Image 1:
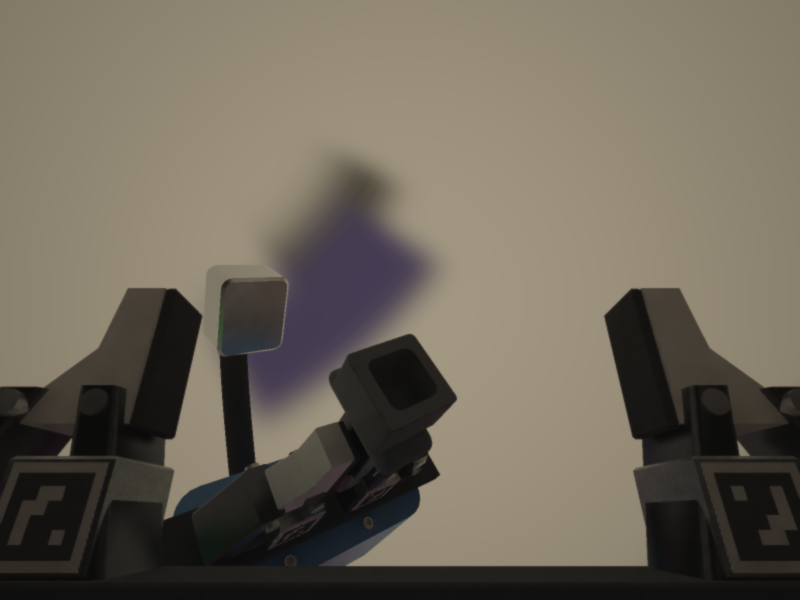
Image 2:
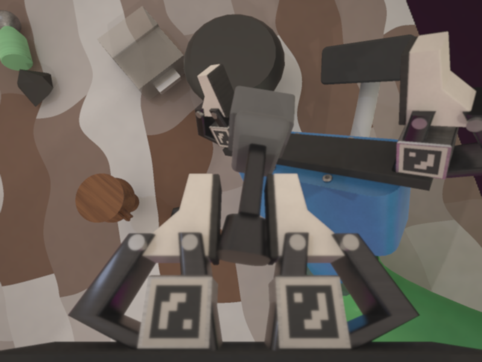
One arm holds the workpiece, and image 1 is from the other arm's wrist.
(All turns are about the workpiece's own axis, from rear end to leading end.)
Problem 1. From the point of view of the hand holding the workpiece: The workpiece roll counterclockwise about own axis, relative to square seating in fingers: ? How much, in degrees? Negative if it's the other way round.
-4.4

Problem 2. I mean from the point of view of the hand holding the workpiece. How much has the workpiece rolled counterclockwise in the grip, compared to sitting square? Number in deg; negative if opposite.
-4.4

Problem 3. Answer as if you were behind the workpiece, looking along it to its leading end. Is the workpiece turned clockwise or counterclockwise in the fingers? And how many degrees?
Clockwise, 4.4 degrees
